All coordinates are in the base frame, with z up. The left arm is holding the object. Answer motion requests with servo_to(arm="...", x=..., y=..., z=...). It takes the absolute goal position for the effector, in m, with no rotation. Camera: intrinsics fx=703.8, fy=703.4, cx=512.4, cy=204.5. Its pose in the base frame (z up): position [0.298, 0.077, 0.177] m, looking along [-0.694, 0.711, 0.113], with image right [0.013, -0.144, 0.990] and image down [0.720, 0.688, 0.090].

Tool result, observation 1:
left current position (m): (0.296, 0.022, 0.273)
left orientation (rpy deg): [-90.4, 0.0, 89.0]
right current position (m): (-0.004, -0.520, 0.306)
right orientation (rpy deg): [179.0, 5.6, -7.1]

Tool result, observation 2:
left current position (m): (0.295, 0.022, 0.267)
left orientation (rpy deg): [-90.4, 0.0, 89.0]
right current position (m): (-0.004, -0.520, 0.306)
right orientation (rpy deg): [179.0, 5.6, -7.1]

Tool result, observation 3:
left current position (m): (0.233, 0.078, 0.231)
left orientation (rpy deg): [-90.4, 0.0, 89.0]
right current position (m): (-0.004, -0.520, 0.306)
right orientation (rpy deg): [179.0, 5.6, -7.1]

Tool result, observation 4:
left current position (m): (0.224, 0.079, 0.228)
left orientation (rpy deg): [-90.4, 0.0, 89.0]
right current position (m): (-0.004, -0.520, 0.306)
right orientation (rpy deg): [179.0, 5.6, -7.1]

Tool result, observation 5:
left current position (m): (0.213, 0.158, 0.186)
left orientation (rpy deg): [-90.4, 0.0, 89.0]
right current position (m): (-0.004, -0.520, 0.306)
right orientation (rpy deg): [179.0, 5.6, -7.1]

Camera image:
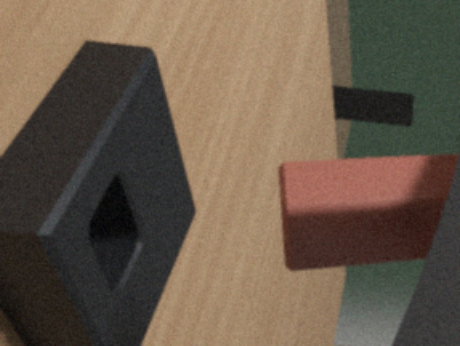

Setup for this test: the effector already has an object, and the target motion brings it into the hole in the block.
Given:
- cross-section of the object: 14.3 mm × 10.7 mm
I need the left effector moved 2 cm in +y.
servo_to(arm="left", x=0.213, y=0.178, z=0.186)
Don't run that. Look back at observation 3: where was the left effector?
(0.233, 0.078, 0.231)
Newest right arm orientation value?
[179.0, 5.6, -7.1]
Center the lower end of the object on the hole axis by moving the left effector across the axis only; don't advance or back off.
servo_to(arm="left", x=0.210, y=0.168, z=0.186)
